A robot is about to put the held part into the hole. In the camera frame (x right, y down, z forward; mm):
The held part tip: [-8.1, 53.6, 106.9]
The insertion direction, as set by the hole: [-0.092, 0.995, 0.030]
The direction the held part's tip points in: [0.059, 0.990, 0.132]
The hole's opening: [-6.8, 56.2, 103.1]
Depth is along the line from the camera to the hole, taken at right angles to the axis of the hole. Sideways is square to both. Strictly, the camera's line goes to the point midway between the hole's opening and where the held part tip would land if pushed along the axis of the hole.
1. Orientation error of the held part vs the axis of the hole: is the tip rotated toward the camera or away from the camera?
Away
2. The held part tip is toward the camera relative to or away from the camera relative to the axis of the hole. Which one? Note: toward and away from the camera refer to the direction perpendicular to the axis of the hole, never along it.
Away
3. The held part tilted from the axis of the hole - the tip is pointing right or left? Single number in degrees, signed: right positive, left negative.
9
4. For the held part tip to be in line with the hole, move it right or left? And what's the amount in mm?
Right, 1 mm
